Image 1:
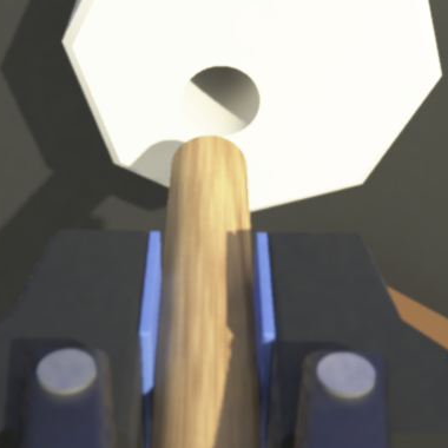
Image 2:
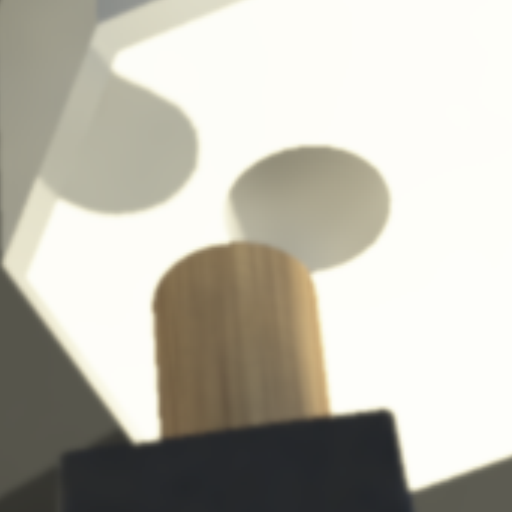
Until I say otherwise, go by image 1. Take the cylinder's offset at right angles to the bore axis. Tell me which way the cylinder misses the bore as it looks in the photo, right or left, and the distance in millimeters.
Left, 1.6 millimeters

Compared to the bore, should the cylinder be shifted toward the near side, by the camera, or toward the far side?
Toward the near side, 5.1 mm.

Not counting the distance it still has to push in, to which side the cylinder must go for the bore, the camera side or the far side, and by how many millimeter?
To the camera side, 5.1 mm.
